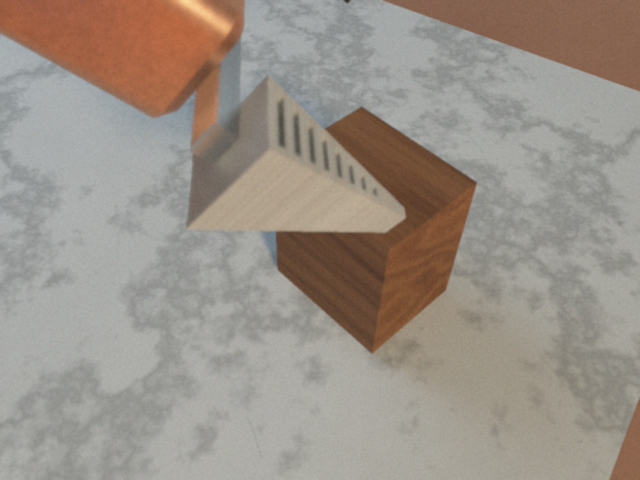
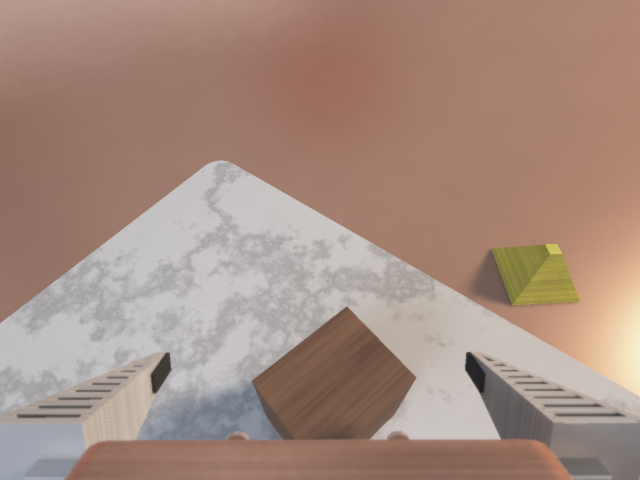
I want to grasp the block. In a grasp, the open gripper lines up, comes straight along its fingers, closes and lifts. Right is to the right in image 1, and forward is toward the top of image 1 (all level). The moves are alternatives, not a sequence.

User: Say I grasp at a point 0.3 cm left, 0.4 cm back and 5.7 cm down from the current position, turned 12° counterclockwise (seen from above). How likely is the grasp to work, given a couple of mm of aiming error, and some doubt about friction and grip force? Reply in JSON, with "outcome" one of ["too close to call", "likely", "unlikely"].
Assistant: {"outcome": "too close to call"}

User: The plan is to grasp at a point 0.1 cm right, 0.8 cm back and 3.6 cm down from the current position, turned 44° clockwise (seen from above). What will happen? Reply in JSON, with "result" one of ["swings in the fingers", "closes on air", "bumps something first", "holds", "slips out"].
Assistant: {"result": "holds"}

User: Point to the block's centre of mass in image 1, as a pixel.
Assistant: (366, 230)
